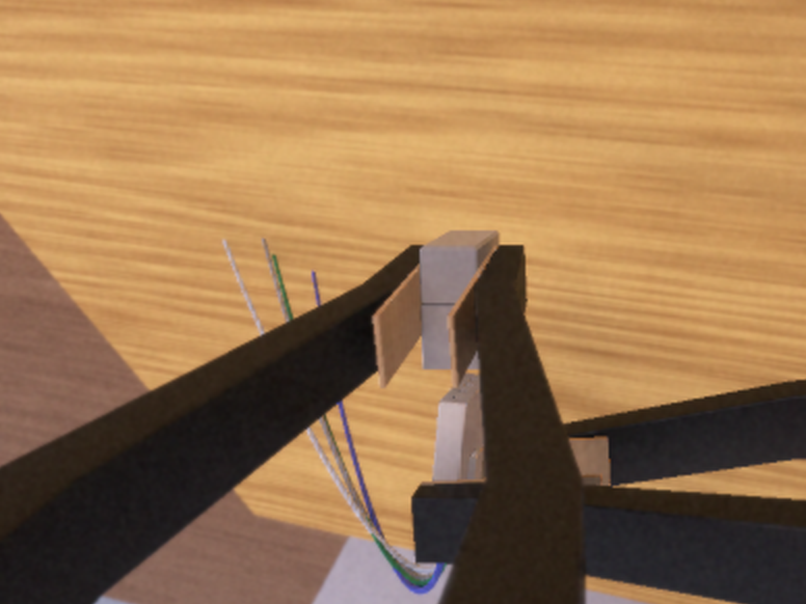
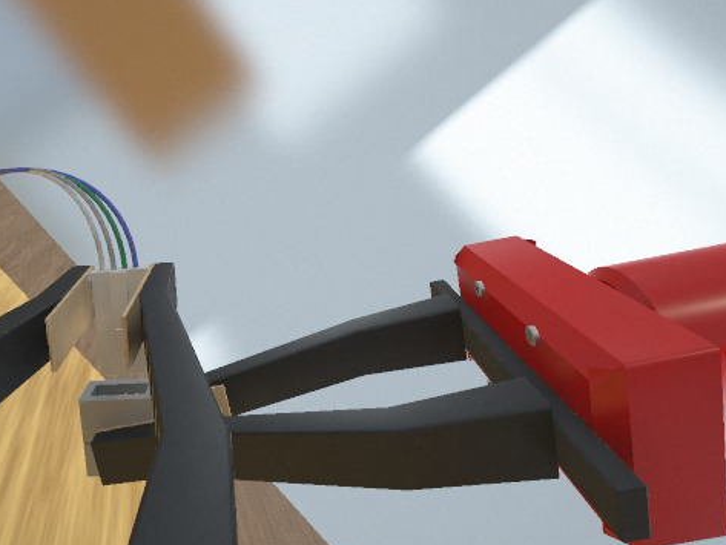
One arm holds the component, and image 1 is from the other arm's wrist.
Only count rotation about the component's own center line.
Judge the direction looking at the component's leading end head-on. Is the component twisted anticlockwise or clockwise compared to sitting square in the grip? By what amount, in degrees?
5° clockwise
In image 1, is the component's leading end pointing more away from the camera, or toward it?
Toward
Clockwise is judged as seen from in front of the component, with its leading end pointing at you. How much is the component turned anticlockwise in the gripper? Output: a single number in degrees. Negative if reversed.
-5
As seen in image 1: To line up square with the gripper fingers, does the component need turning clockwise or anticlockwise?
Anticlockwise
